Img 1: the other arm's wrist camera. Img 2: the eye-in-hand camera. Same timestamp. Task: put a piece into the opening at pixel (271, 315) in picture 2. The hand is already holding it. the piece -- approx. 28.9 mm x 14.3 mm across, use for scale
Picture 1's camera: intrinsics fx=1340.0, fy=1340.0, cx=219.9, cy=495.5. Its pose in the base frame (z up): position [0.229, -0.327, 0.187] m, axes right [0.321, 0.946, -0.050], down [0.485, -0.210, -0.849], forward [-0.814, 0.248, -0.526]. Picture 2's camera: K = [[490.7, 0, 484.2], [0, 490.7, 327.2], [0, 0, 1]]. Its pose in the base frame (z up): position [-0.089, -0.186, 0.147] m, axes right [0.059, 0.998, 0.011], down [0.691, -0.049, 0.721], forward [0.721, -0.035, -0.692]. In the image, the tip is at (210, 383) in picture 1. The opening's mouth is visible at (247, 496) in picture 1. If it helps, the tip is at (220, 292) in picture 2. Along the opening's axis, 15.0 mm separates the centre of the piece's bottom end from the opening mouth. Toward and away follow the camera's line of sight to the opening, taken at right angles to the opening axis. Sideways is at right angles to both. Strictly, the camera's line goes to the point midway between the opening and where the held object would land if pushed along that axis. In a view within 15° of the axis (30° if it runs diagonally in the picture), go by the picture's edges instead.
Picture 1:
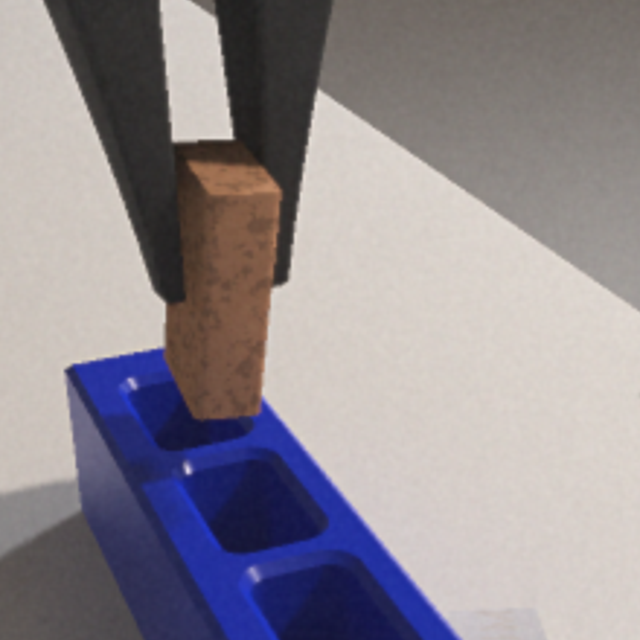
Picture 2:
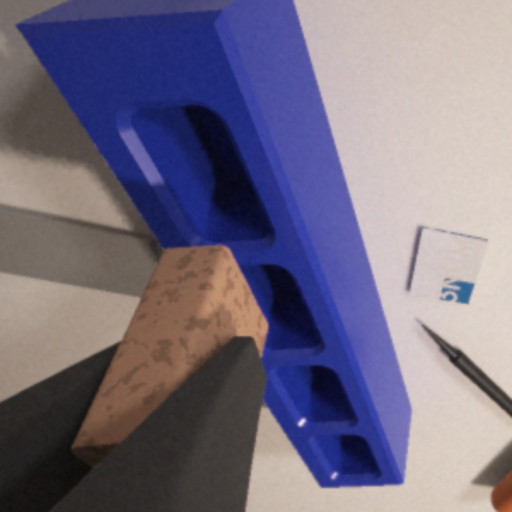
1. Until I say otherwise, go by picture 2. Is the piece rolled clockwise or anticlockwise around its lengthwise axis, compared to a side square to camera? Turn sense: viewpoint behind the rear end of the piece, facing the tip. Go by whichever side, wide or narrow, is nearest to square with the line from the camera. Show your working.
Across its tip, its midline runs from (189, 294) to (250, 290)
Square to the camera, that would run from (187, 283) to (251, 301)
So it's rolled about 32° anticlockwise
Final answer: Anticlockwise

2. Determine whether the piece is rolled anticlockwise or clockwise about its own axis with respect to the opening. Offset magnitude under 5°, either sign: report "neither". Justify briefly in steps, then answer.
Across its tip, its midline runs from (189, 294) to (250, 290)
Matched to the opening, that would run from (190, 295) to (250, 288)
So it's rolled about 3° clockwise
Final answer: neither

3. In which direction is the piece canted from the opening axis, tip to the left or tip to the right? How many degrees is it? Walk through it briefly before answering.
Tip at (220, 292)
20 mm back along its center line: (199, 358)
If it were straight, that would be at (186, 355)
The difference has a component of 12.6 px to the right
At about 5.25 px/mm, that's 12.6 / 5.25 = 2.4 mm
Its rear end leans asin(2.4 / 20) = 7° that way, so its tip points to the left
Final answer: Left, 7°

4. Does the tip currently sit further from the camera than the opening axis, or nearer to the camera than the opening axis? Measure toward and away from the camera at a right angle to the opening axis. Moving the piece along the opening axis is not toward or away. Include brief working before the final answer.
Picture 2: tip at (220, 292), opening at (271, 315)
Picture 1: tip at (210, 383), opening at (247, 496)
Let g be the gap along the axis, d the offset away from picture 2's camera, and s the offset to the right in picture 2
s ≈ -13.6 mm
In picture 2 it looks -1.1 mm out along the axis: 0.75 g + 0.65 d + 0.04 s = -1.1
In picture 1 it looks 24.2 mm out along the axis: 0.85 g - 0.5 d - 0.18 s = 24.2
Solving: g = 14.9 mm, d = -18.1 mm
Final answer: Nearer
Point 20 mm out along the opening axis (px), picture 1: (243, 410)
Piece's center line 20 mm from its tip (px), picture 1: (216, 297)
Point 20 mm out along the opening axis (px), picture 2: (250, 367)
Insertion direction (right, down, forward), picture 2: [-0.01, -0.72, 0.69]
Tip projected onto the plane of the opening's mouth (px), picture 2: (241, 254)
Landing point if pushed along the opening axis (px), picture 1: (214, 445)
